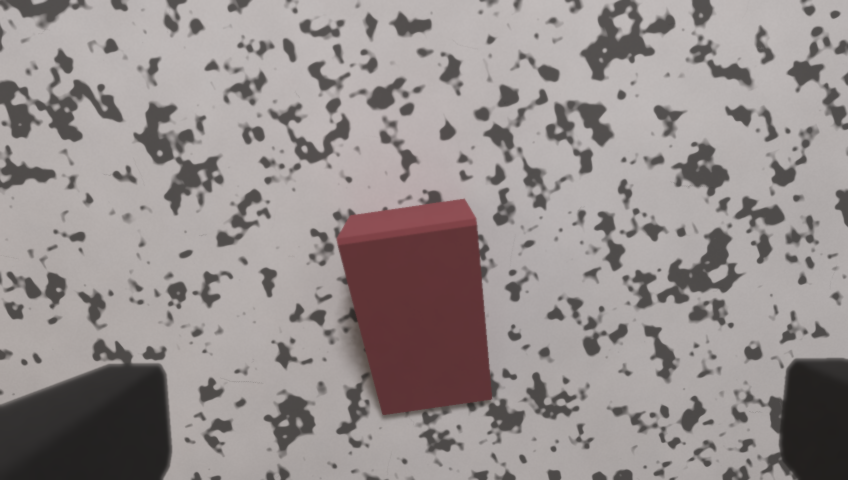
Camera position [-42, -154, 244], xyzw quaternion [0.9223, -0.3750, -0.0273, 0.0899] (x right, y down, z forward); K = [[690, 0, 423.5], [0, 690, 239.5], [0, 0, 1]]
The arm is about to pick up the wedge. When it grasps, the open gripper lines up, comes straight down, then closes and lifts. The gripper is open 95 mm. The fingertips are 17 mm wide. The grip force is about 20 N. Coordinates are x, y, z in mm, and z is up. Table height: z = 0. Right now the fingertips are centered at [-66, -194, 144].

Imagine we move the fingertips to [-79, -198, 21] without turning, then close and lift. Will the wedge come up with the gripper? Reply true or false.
true
